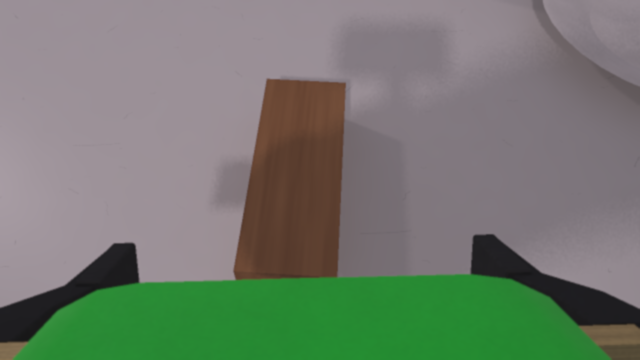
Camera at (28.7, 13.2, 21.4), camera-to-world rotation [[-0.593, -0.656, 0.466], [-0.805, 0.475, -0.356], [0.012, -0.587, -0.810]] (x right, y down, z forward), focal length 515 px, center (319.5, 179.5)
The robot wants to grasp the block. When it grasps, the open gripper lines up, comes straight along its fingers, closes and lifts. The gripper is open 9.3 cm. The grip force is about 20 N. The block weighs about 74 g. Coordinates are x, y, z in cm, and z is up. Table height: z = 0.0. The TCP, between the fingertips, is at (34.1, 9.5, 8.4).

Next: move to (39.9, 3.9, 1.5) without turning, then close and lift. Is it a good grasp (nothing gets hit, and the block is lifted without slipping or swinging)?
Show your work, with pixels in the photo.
Open fingertips: (235, 180) and (428, 176)
Their height above the table: 1.5 cm
Way in: clear.
The fingers overlap it by 2.6 cm from their tips.
Width at the pads: 4.1 cm
Once gripped, the pads press on it head-on.
Weight: about 74 g
Center of mass: (297, 181)
The pads can hold that.
Answer: Yes.
